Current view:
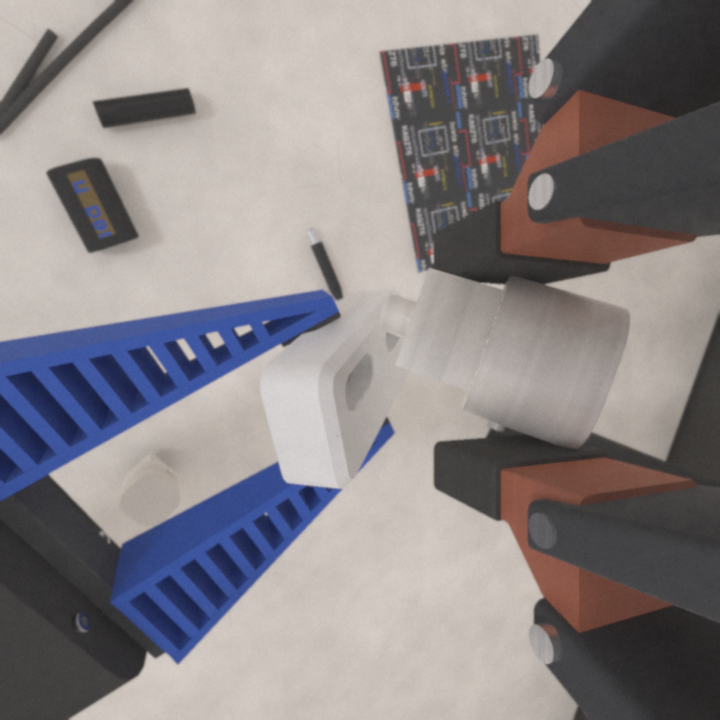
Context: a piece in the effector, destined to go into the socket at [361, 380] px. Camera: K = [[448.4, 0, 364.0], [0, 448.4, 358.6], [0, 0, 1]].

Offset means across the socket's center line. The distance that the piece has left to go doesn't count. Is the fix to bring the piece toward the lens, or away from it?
Away from the lens, 7.1 mm.

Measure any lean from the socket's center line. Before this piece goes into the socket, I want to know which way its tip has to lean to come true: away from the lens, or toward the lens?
Away from the lens

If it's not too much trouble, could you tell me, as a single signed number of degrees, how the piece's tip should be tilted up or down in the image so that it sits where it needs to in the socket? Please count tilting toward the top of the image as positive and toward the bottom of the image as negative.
-19°

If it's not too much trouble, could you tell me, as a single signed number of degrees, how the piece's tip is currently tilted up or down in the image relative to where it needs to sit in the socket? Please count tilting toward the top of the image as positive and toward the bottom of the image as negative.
+19°

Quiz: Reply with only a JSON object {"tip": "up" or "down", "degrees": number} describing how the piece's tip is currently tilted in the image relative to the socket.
{"tip": "up", "degrees": 19}

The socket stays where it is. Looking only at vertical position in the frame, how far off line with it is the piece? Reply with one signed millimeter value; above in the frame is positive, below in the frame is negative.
+15.2 mm
